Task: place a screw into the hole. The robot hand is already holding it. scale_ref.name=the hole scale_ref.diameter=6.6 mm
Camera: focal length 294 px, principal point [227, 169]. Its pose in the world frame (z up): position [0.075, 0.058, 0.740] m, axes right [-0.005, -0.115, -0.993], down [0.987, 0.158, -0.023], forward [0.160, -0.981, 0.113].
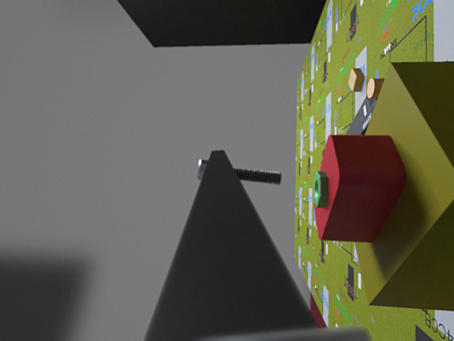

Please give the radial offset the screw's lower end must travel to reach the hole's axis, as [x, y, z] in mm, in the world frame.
[5.2, -3.7, 0.0]
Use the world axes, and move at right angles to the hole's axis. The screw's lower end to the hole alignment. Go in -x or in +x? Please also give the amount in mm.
+x, 5.2 mm
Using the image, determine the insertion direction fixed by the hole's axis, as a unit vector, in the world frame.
[0.00, 0.00, -1.00]
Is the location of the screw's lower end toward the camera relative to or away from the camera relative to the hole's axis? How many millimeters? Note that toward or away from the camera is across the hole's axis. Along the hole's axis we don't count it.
Can't tell exactly from this view: somewhere between 13.0 mm toward and 2.0 mm toward. A closer look or another angle would help.
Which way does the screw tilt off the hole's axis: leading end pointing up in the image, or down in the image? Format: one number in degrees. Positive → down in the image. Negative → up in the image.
5
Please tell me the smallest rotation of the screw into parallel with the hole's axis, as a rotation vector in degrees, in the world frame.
[10, 7, 0]
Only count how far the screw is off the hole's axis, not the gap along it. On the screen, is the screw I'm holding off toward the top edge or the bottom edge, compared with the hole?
top
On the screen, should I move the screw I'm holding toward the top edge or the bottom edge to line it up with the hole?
bottom
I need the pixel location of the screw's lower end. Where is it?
[280, 178]
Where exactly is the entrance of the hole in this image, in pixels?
[316, 189]
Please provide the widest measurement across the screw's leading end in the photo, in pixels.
13 px
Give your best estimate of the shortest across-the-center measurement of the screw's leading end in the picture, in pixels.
3 px
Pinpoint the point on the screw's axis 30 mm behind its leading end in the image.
[213, 171]
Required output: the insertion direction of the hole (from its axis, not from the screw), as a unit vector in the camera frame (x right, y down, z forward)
[0.99, 0.02, -0.11]
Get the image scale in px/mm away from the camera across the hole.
0.4
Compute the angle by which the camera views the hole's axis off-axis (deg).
79 degrees
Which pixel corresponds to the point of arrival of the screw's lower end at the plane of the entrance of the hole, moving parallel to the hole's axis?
[318, 179]
